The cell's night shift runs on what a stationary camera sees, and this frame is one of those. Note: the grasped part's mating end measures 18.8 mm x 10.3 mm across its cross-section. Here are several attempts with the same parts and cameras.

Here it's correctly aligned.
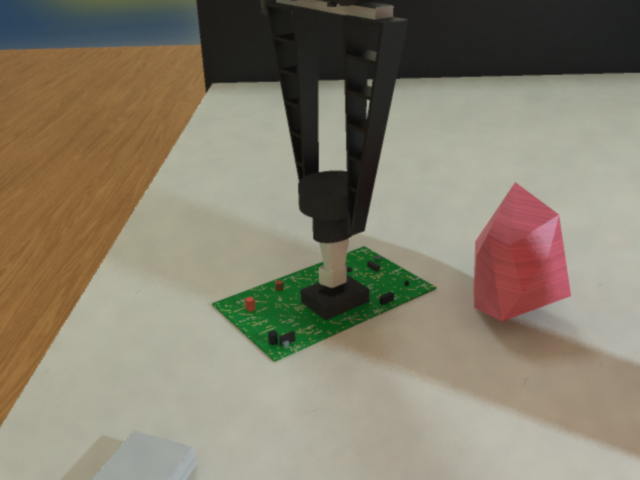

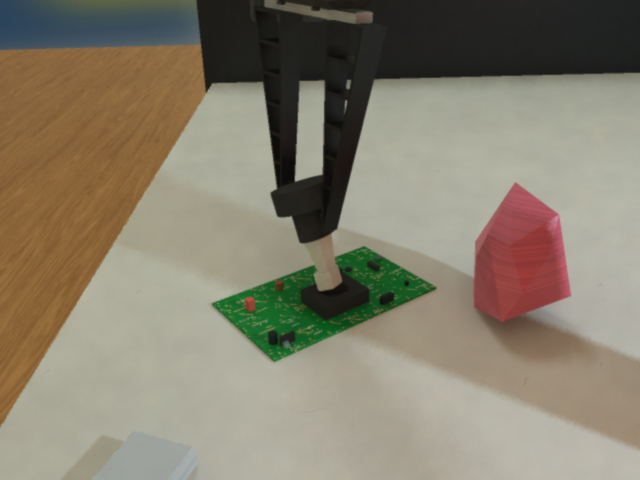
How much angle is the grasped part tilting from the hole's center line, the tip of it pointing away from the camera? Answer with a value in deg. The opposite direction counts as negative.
-14
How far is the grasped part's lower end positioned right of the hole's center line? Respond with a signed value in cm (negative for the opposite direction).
-0.20
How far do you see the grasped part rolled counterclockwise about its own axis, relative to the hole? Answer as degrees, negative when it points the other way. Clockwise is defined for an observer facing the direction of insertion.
23
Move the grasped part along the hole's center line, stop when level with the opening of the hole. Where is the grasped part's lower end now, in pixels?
(331, 289)

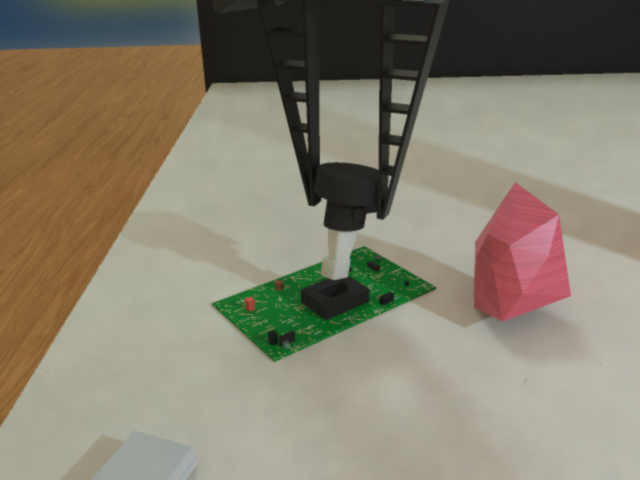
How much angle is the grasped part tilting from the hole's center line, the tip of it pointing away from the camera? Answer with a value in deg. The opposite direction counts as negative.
-6
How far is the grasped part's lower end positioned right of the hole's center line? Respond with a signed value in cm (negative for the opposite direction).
0.07
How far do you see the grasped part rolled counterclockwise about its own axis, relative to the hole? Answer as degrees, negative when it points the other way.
2
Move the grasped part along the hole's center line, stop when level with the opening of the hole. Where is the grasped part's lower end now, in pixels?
(336, 291)

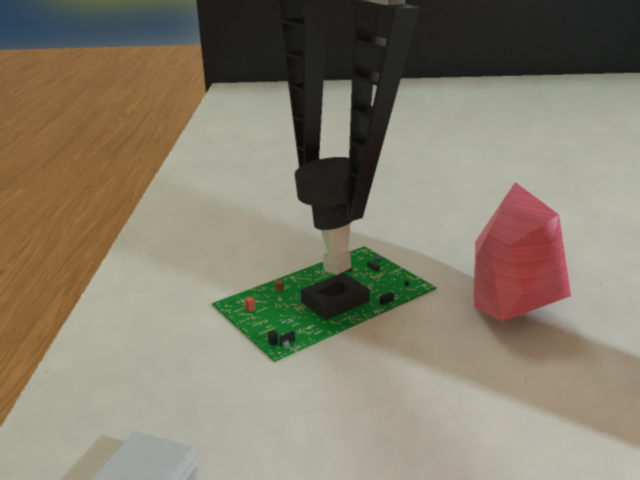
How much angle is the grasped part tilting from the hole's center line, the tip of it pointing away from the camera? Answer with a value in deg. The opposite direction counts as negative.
0
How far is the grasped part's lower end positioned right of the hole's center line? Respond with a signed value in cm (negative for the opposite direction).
0.32
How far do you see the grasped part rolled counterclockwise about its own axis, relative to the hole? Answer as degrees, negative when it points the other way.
0
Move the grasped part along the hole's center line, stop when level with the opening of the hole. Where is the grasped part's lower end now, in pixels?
(339, 285)

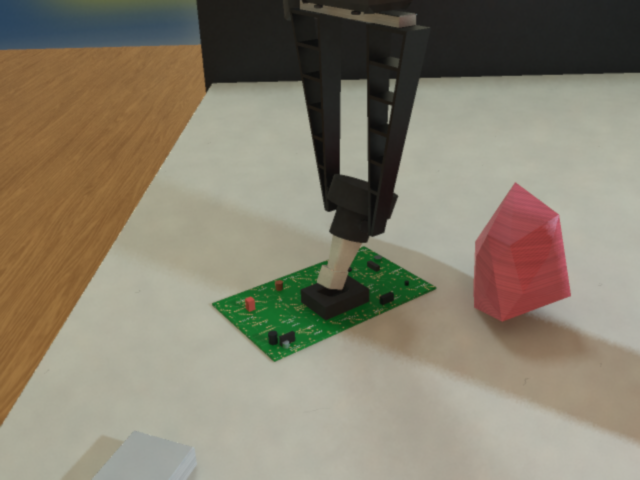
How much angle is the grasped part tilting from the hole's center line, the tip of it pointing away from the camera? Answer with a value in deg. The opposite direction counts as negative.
-14
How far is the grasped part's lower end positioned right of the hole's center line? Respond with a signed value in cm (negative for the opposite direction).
-0.24
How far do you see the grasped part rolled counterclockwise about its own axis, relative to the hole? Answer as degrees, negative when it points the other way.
-1
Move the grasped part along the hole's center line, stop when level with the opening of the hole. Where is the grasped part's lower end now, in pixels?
(331, 290)

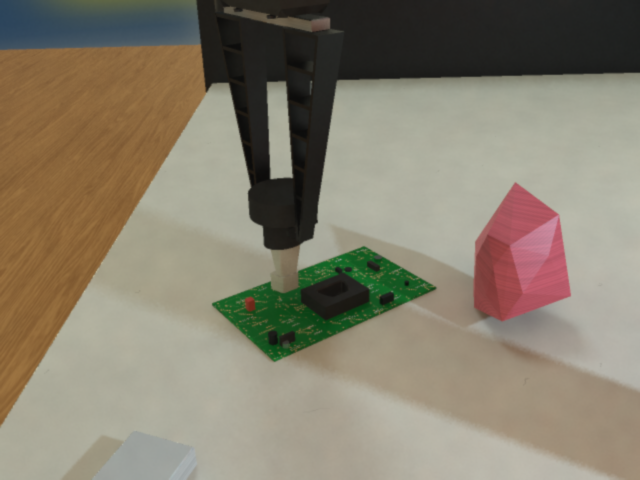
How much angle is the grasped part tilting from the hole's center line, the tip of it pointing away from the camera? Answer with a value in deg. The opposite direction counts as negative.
1
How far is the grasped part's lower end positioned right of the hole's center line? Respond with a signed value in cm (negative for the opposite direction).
-3.15
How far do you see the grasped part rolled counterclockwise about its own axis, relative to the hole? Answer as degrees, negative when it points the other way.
0
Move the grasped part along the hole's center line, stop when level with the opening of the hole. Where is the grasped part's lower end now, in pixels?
(286, 287)

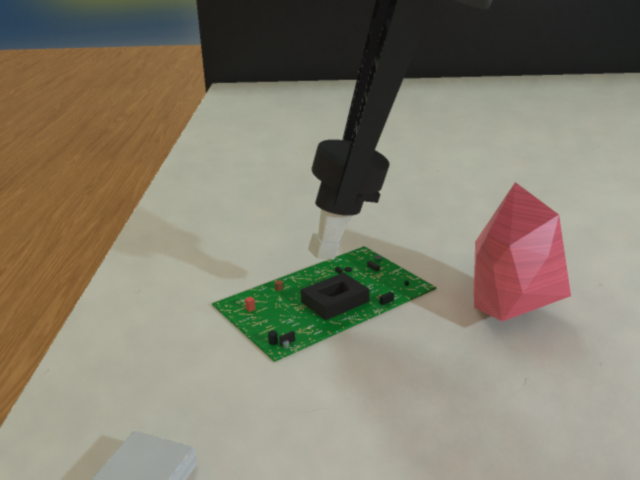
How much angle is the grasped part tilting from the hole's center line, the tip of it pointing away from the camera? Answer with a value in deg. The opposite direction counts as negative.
2
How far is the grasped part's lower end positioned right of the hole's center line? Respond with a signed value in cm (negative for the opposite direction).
-0.70
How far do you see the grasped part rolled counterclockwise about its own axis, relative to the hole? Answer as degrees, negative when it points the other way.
-20
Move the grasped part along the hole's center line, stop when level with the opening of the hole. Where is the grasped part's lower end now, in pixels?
(324, 293)

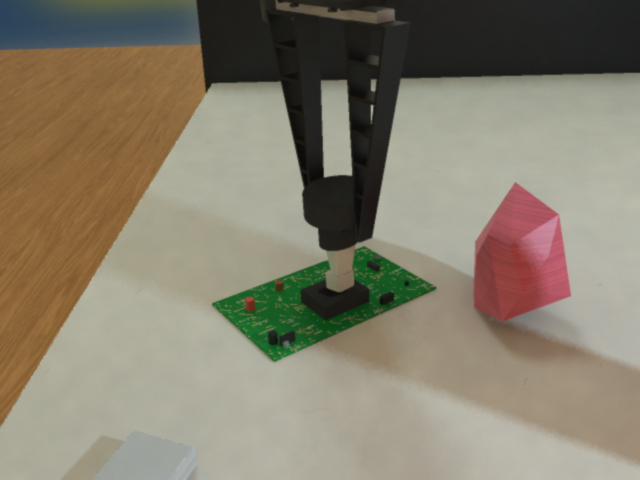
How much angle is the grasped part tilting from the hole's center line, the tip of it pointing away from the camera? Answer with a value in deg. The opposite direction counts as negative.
5
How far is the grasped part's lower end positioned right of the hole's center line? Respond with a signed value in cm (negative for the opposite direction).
0.47
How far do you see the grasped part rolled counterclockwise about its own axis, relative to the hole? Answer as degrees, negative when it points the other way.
0
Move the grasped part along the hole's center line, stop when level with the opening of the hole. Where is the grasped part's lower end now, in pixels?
(342, 290)
